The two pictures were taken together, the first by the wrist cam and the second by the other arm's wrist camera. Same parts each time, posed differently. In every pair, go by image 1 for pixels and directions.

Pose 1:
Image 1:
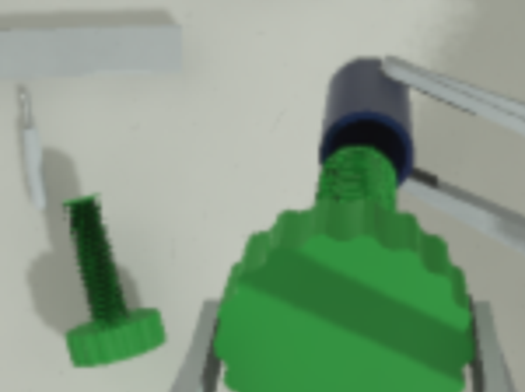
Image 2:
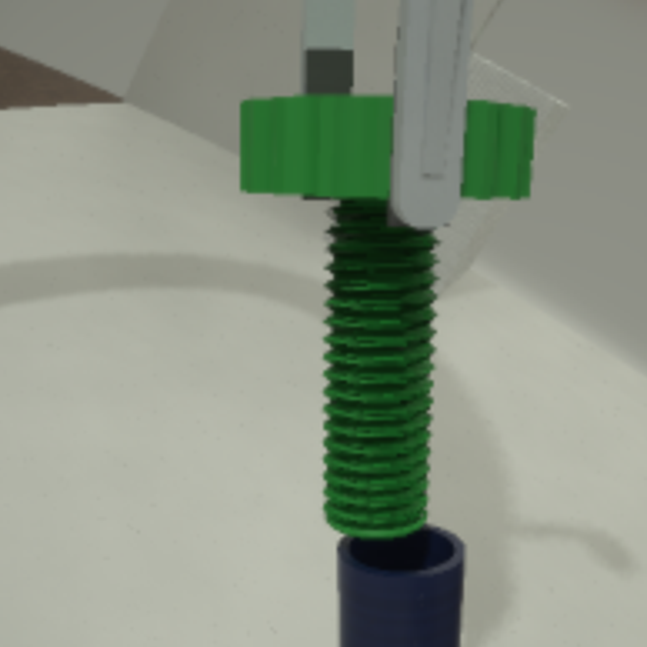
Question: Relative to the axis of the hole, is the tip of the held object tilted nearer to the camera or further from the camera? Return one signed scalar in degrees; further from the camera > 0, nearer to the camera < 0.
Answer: 1
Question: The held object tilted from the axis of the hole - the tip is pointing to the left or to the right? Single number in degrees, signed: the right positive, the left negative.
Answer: 1
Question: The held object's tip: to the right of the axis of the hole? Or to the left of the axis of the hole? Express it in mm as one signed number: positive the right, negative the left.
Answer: -2.0
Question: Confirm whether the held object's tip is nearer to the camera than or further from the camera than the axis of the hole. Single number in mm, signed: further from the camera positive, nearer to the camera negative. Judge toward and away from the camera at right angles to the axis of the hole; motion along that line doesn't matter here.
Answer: 4.6
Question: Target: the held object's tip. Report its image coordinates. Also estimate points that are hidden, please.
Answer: (357, 181)
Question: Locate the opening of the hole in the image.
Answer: (366, 156)

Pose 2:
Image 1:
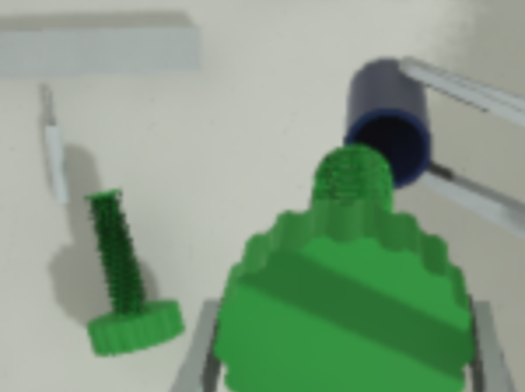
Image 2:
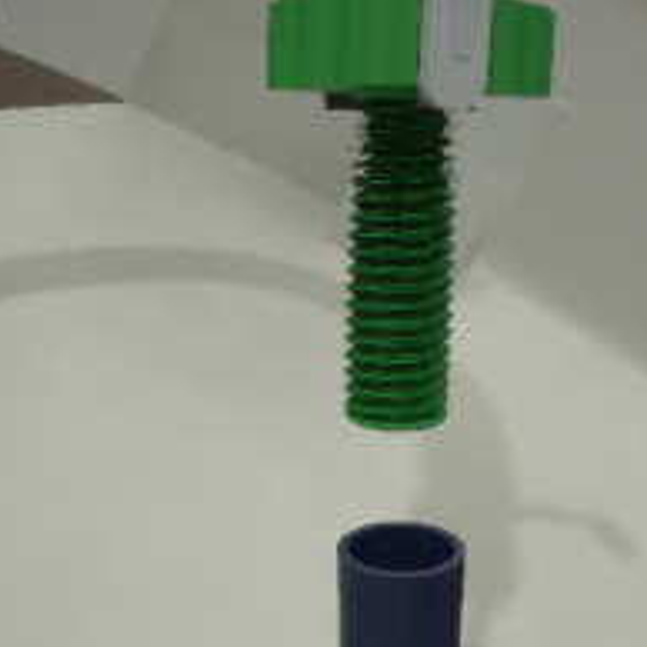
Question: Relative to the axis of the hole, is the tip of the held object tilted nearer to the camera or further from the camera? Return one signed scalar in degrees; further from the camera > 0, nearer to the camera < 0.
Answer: 0
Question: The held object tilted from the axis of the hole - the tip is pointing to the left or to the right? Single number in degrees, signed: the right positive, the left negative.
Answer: 0
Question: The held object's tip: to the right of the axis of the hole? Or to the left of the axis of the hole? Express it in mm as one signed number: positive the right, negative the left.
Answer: -9.0
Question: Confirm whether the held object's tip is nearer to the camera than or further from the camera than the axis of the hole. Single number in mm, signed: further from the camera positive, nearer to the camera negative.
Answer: -1.5
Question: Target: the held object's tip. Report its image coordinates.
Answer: (353, 179)
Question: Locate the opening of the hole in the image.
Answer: (388, 149)

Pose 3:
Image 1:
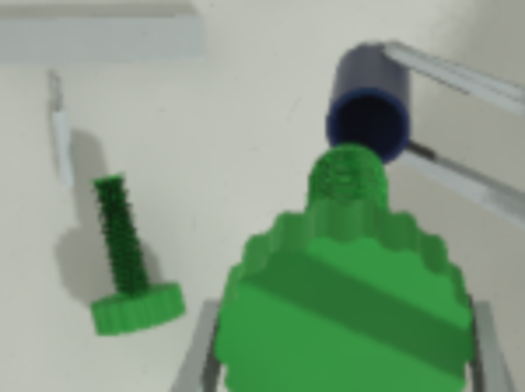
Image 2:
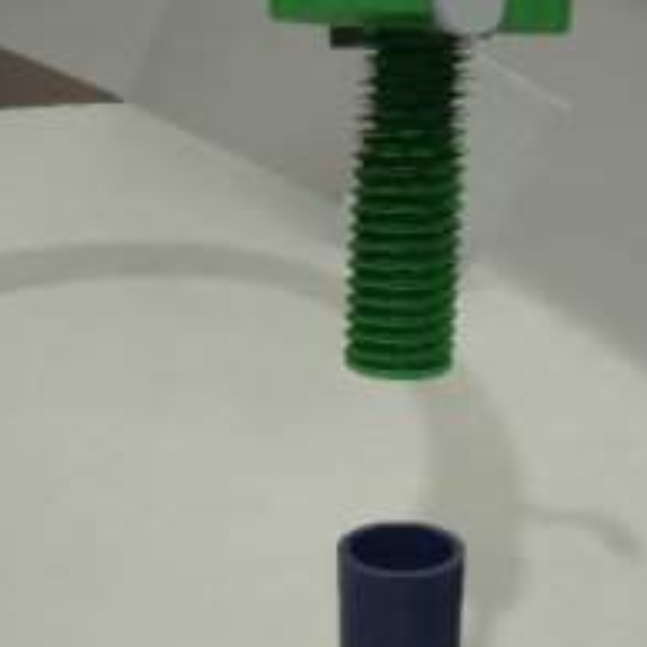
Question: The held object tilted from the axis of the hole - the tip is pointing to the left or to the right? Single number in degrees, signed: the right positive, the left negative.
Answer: -2
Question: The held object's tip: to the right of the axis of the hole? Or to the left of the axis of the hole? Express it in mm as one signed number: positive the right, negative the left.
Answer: -3.8
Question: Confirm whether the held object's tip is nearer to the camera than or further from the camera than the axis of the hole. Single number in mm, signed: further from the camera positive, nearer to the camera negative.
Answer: 0.5
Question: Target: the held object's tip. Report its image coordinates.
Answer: (348, 179)
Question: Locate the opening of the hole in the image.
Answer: (368, 128)

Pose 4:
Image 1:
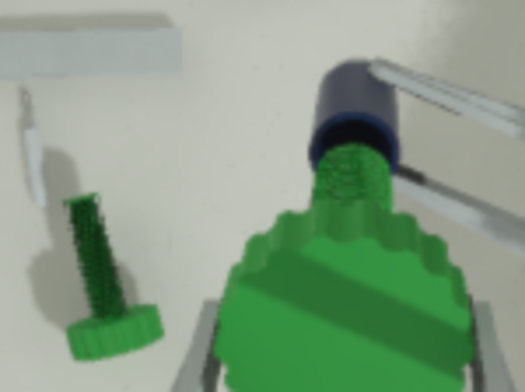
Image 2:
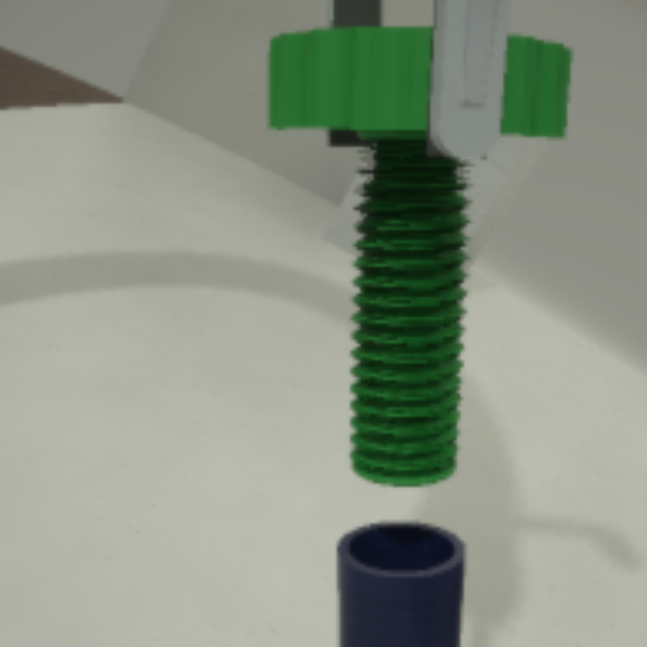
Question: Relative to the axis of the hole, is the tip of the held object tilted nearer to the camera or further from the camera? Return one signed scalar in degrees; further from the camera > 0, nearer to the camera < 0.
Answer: 0
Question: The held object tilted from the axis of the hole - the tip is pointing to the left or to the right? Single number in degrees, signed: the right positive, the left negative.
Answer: 0
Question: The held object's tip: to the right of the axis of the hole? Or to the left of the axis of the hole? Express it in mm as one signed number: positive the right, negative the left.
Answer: 0.0
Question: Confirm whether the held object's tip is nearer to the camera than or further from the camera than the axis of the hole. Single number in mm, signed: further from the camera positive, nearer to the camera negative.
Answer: 0.0
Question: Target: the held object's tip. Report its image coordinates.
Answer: (353, 179)
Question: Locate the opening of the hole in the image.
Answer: (354, 154)

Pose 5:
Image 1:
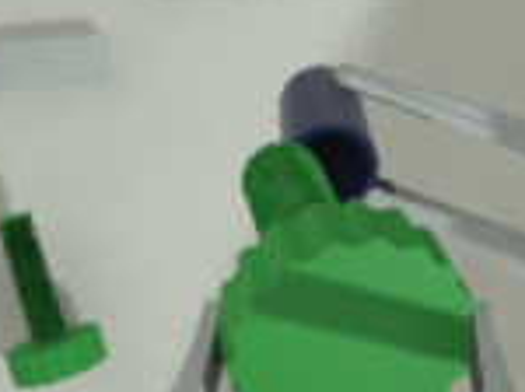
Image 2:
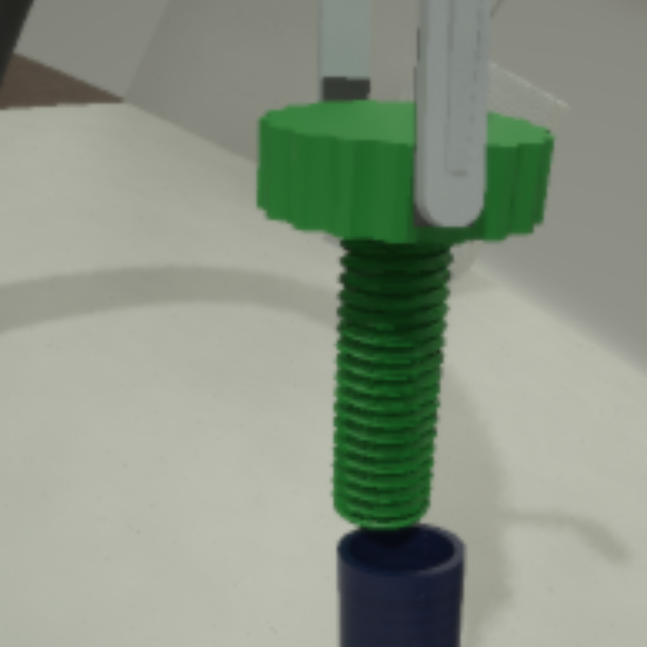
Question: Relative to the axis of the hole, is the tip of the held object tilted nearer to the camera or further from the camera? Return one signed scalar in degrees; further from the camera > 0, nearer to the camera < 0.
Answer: -2
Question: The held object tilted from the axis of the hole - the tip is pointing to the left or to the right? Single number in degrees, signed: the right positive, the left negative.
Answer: -9
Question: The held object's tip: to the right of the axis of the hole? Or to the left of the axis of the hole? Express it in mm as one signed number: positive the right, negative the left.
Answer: -12.9
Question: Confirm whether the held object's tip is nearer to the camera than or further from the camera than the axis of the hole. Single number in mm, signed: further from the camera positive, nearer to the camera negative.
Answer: -1.4
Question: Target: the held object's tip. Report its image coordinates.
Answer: (279, 175)
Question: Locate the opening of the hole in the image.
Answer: (330, 168)

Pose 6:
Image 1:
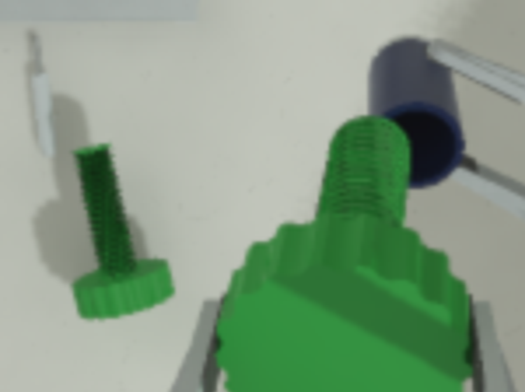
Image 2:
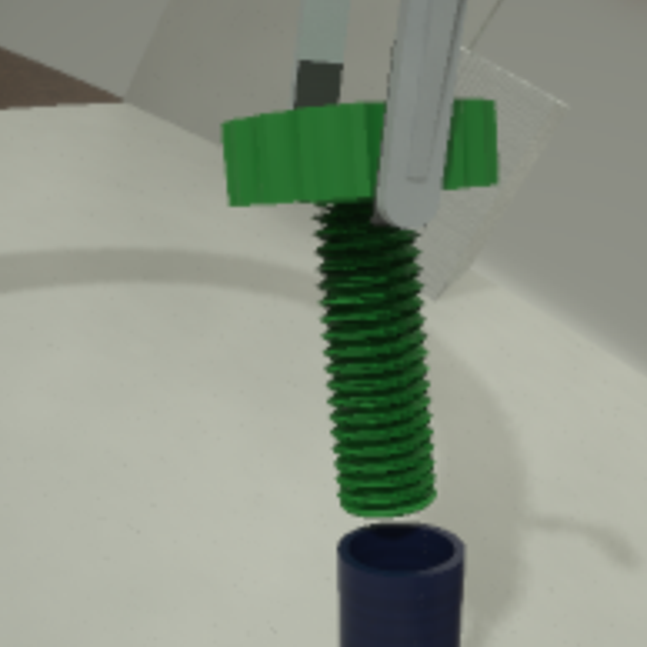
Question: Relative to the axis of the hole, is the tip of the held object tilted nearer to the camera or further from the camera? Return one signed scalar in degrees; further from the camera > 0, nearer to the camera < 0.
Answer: -4
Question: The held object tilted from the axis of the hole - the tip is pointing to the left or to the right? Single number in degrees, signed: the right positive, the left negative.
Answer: 4
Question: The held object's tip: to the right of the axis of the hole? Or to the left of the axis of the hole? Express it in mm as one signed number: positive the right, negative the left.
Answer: -11.5
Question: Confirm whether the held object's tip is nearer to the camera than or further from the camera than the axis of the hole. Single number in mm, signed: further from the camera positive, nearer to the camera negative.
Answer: -2.4
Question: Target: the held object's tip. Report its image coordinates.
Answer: (369, 148)
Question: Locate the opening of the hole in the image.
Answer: (416, 146)
